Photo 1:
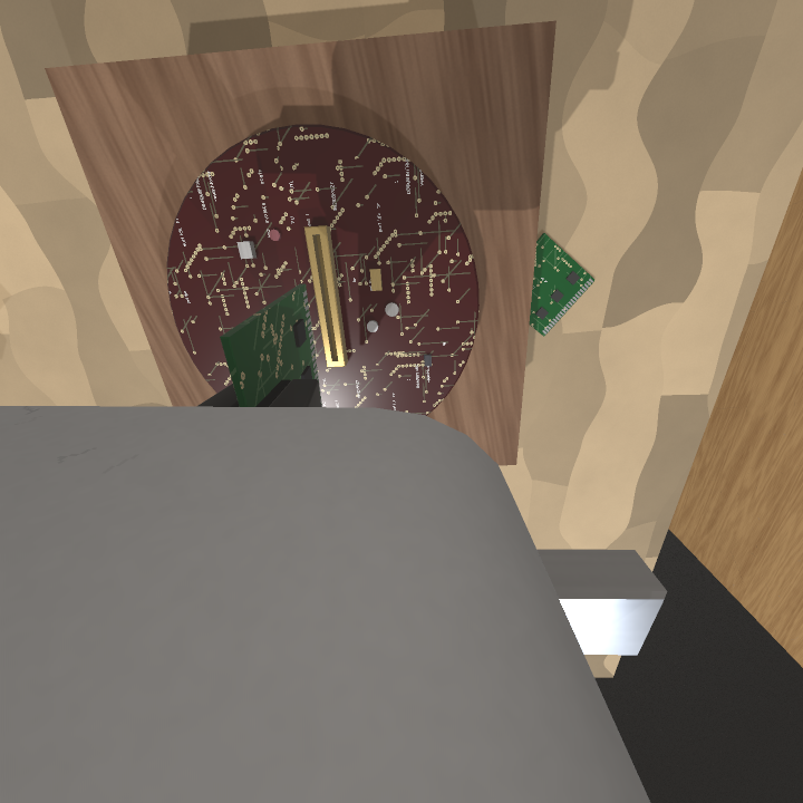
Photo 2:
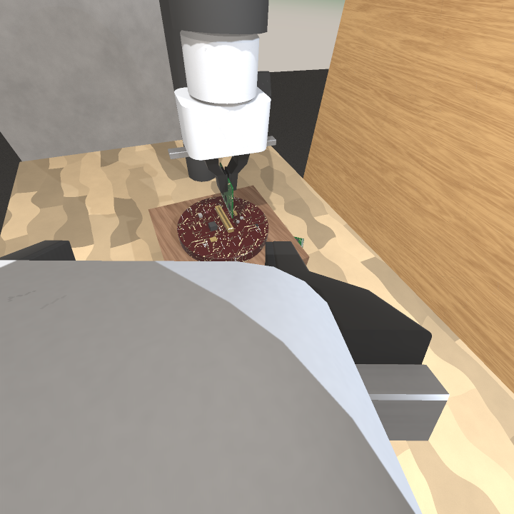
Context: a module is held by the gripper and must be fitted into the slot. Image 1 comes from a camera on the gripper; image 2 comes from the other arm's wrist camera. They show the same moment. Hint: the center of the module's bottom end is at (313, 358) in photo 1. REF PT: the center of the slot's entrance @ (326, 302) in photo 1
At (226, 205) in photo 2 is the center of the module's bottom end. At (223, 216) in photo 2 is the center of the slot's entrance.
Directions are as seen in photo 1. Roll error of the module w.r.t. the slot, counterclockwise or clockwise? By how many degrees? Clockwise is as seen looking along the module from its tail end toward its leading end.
Clockwise, 4°
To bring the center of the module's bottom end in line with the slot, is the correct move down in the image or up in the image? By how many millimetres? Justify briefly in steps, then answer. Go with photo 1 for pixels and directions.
Leading end at (313, 358), slot at (326, 302)
Gap along the axis ≈ 29.2 mm
Pushed straight in, it lands at (331, 337)
Its miss has a component of 35.0 px down in the image
Scale that way ≈ 2.56 px/mm
Offset = 35.0 / 2.56 = 13.7 mm
Final answer: Up, 13.7 mm
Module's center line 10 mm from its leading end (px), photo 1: (305, 370)
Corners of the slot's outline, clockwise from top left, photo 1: (312, 234), (319, 234), (338, 361), (332, 361)
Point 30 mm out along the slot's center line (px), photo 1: (305, 315)
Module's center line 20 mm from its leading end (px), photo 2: (226, 193)
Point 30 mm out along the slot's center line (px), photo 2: (222, 199)
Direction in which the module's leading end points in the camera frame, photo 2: [-0.09, 0.56, 0.83]
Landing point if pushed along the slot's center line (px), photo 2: (227, 222)
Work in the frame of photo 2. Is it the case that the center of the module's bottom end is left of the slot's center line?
No
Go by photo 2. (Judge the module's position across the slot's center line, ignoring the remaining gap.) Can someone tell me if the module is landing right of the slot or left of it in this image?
It's landing right of it.
